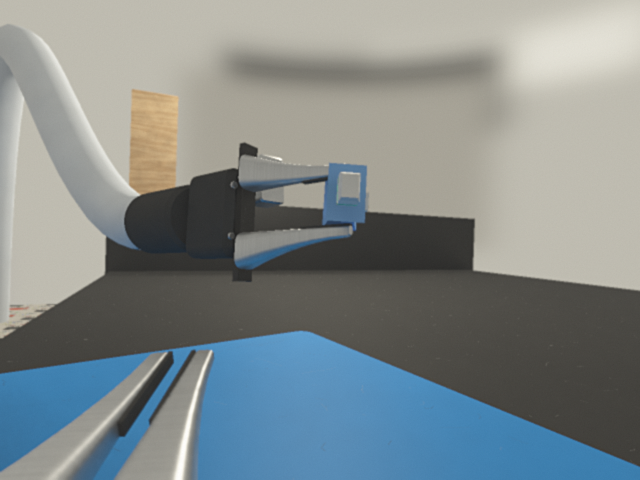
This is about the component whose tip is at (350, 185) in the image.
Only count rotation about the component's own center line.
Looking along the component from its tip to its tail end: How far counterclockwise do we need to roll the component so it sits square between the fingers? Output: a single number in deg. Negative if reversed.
+2
